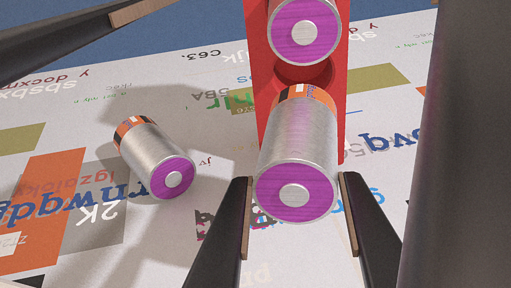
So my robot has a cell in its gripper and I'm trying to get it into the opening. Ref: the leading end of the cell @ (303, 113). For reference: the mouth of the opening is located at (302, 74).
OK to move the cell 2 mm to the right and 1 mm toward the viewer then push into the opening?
No. Tilt the cell's rear end 6 deg to the right and 3 deg away from the viewer, pivoting on its tip. Then make that move, and push it straight in.
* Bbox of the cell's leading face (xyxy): [270, 83, 336, 140]
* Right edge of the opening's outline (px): (332, 70)
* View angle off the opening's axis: 28 deg
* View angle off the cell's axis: 30 deg
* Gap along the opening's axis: 39 mm
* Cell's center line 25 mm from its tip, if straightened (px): (306, 143)
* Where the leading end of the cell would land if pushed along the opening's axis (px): (300, 76)
